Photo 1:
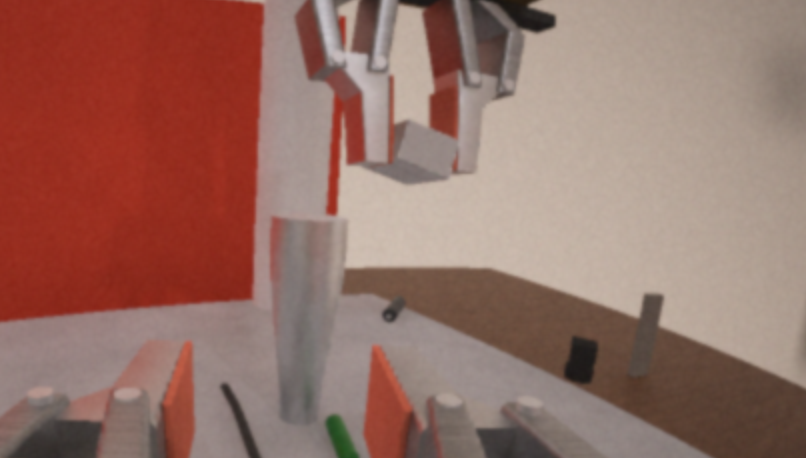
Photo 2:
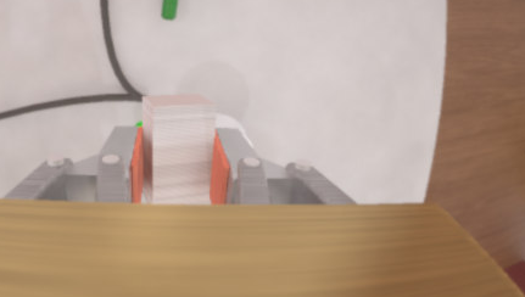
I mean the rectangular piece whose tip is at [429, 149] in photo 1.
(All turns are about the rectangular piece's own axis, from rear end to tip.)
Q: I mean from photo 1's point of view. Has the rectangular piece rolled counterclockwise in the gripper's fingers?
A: no

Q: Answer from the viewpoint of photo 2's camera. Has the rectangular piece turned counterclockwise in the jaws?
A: yes

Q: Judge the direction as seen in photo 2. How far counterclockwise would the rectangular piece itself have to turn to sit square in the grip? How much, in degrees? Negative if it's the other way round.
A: -16.1

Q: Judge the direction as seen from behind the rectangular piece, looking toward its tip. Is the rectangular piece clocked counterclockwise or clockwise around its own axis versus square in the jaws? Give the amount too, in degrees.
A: counterclockwise, 16.1°

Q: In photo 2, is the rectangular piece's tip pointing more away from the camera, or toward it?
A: away
